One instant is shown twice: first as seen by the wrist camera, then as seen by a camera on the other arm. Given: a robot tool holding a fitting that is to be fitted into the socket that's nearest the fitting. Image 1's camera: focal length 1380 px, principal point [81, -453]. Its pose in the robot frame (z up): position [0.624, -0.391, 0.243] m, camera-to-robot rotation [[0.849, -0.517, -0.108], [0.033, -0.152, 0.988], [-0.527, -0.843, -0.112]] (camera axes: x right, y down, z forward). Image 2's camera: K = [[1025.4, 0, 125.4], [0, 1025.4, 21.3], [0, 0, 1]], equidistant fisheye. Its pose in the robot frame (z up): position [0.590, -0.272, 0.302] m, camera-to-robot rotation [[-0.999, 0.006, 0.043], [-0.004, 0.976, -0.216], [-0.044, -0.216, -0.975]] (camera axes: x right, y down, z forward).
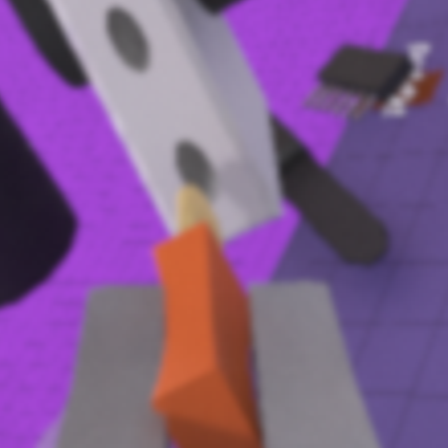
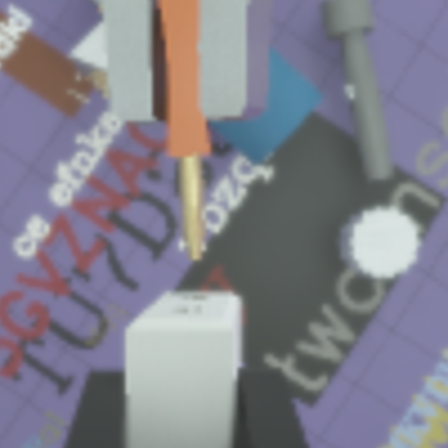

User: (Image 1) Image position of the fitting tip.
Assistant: [199, 203]

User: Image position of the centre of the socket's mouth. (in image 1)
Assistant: [197, 172]

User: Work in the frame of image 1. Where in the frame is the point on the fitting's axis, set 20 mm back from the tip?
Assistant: [207, 325]

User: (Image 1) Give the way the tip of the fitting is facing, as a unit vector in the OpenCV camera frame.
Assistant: [0.05, -0.02, 1.00]

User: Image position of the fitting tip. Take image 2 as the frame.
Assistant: [195, 257]

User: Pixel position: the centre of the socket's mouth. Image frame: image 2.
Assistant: [195, 297]

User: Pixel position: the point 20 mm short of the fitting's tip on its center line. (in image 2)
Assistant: [186, 102]

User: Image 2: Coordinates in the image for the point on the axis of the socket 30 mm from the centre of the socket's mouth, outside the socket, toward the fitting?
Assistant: [194, 65]

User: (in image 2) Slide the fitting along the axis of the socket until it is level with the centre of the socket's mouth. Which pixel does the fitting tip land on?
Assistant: [195, 297]

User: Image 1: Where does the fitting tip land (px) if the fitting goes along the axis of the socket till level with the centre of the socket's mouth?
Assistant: [197, 173]

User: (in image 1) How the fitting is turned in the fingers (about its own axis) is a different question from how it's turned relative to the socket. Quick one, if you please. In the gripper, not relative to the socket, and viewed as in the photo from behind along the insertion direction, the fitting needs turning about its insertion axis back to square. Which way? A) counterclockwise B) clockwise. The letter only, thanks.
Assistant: B

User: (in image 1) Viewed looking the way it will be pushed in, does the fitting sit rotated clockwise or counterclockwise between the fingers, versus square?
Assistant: counterclockwise

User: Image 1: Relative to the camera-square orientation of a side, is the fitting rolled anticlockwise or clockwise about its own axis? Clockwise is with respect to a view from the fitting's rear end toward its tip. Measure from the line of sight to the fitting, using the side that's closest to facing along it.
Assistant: Anticlockwise

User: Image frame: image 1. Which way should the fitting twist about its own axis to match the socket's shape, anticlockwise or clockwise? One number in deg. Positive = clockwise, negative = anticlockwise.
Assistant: 3

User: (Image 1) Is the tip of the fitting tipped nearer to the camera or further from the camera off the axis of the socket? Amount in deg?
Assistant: 6° further

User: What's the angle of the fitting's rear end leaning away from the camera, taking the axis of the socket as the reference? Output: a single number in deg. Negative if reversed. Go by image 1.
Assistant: -6

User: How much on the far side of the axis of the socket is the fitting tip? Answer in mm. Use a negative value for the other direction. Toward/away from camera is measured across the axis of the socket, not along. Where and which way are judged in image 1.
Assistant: 0.1

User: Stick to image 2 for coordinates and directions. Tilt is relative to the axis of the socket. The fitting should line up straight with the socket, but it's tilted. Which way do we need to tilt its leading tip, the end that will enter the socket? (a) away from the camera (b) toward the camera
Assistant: b
